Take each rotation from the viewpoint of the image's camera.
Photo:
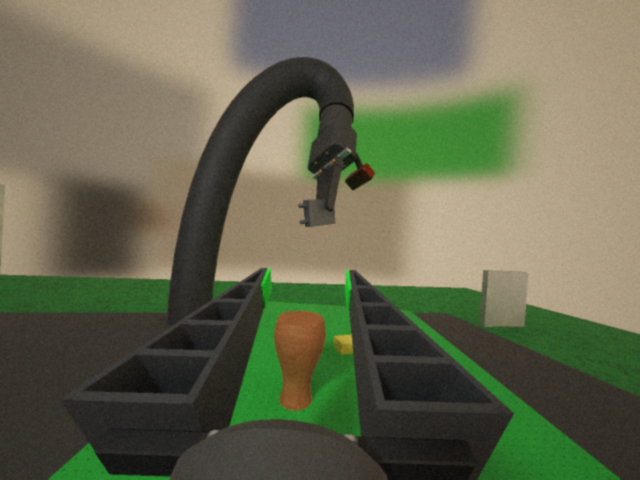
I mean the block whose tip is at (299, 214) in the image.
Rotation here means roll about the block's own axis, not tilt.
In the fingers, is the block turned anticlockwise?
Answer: no
